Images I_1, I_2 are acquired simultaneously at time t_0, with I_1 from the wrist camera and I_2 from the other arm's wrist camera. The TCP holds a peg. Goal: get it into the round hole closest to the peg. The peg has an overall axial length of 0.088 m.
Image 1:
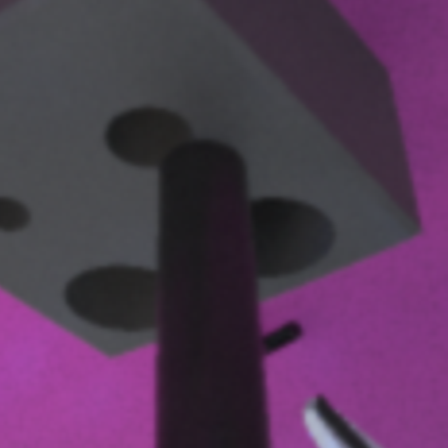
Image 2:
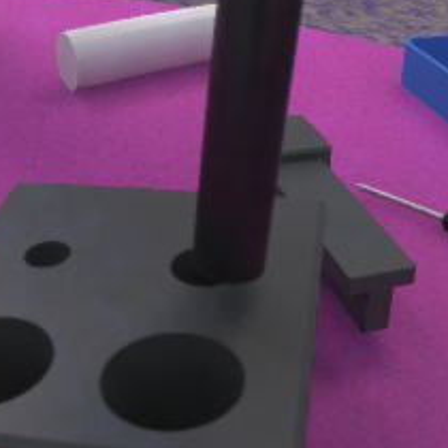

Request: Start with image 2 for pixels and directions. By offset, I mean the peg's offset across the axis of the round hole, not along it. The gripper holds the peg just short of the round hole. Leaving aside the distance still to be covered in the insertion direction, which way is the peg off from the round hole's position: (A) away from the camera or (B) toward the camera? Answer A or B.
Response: B
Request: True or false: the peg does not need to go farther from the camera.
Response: False
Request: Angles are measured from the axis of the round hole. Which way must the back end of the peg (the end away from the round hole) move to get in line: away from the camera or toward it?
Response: Toward it
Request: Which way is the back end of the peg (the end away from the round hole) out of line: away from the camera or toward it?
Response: Away from the camera
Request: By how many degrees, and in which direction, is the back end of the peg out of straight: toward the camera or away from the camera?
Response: 3°, away from the camera
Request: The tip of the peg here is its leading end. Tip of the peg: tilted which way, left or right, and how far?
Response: 6° to the left
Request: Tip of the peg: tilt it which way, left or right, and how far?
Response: 6° to the right
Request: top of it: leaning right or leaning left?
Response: right
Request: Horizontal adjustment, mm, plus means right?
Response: -4 mm
